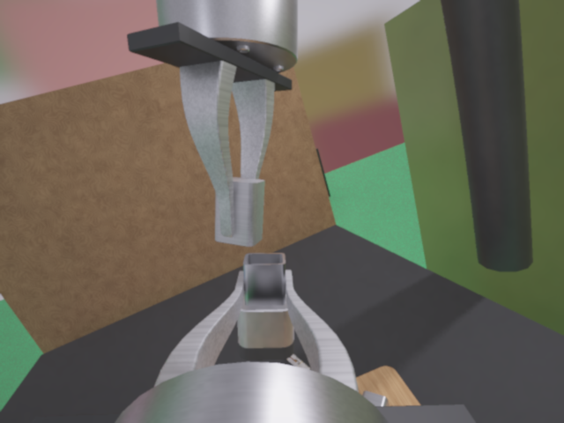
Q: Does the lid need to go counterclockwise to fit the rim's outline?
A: Yes
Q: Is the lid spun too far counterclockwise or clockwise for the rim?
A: Clockwise
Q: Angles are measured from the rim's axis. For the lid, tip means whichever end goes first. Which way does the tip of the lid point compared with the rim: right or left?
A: Left
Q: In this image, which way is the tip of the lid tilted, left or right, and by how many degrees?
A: Left, 4 degrees
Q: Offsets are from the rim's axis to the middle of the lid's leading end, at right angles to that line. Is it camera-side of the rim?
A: No.
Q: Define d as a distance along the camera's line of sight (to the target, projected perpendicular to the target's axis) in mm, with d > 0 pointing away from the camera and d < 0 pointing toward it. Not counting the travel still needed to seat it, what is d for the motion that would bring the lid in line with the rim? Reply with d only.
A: -26.2
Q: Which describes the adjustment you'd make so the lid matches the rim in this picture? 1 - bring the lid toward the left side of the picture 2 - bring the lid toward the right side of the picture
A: 2
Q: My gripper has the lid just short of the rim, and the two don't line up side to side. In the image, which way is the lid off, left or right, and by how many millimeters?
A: Left, 12.8 mm
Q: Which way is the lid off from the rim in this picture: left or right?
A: left
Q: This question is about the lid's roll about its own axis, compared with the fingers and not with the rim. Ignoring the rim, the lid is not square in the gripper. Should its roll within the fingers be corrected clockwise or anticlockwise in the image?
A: Clockwise
